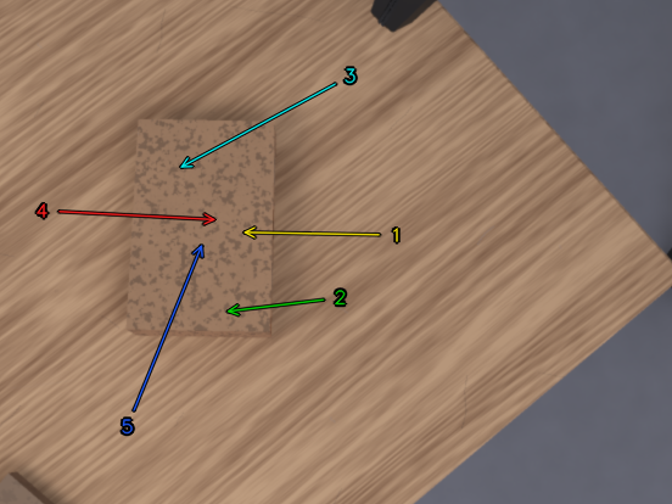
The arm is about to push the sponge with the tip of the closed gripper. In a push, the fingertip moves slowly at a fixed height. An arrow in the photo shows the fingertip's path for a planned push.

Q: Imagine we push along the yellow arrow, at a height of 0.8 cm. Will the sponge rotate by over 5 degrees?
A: No
